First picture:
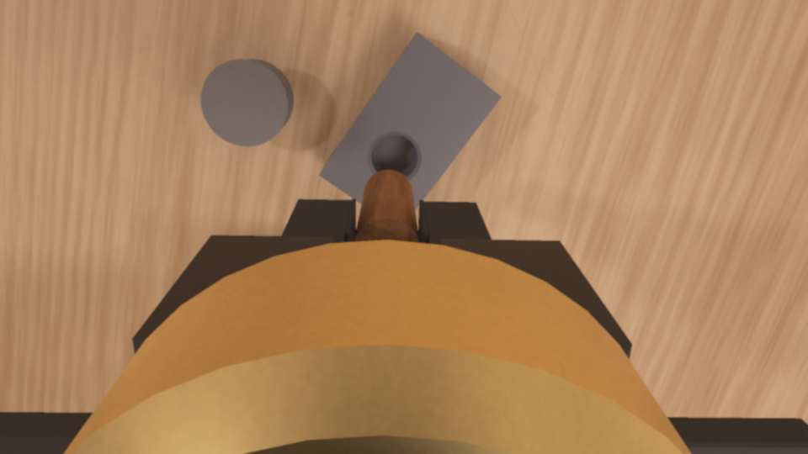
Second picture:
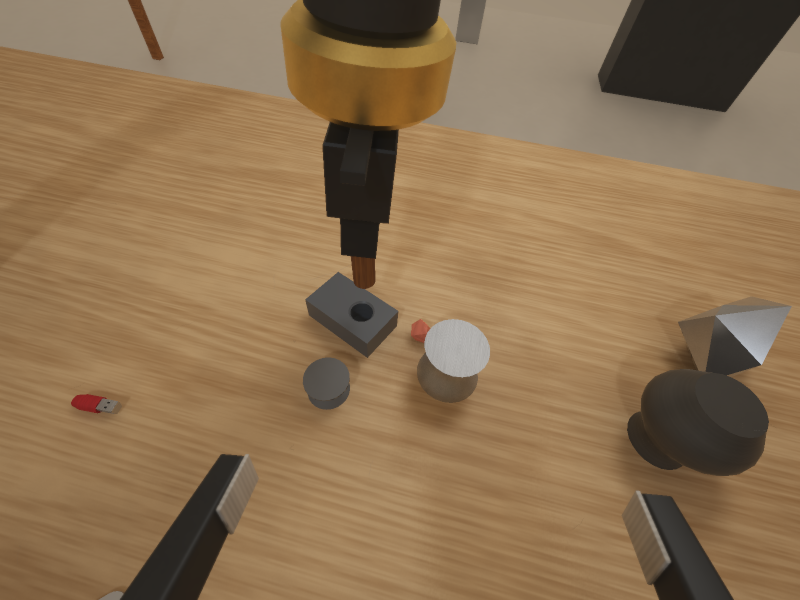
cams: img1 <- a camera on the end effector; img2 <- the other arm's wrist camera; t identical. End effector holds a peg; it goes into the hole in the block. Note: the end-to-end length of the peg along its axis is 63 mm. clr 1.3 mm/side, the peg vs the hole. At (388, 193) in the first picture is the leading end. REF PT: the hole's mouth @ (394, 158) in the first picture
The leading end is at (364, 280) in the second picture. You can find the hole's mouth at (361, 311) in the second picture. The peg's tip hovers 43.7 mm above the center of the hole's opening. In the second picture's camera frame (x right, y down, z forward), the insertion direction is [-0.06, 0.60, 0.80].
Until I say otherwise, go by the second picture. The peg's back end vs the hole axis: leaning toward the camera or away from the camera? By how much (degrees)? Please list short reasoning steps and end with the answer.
If it were straight, the peg would be seen about 40° from end-on
It's seen about 40° from end-on
Its back end leans 40 - 40 = 0°
Answer: 0°
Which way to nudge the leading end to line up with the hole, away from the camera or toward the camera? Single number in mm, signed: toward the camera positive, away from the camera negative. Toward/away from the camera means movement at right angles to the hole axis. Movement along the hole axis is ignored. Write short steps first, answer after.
Leading end at (364, 280), hole at (361, 311)
Gap along the axis ≈ 43.7 mm
Pushed straight in, it lands at (365, 313)
Its miss has a component of 2.7 px toward the camera
Scale that way ≈ 0.98 px/mm
Offset = 2.7 / 0.98 = 2.8 mm
Answer: -2.8
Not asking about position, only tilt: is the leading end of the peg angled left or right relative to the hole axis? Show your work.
Leading end at (364, 280)
20 mm back along its center line: (363, 261)
If it were straight, that would be at (364, 261)
The difference has a component of 0.9 px left
At about 1.44 px/mm, that's 0.9 / 1.44 = 0.6 mm
Its back end leans asin(0.6 / 20) = 2° that way, so its leading end points right
Answer: Right
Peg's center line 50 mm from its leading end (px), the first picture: (387, 236)
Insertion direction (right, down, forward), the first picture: [-0.02, -0.31, 0.95]
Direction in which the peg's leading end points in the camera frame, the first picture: [-0.02, -0.28, 0.96]
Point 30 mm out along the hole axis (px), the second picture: (360, 289)
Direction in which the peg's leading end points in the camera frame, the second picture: [-0.03, 0.60, 0.80]
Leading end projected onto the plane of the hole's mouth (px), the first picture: (388, 166)
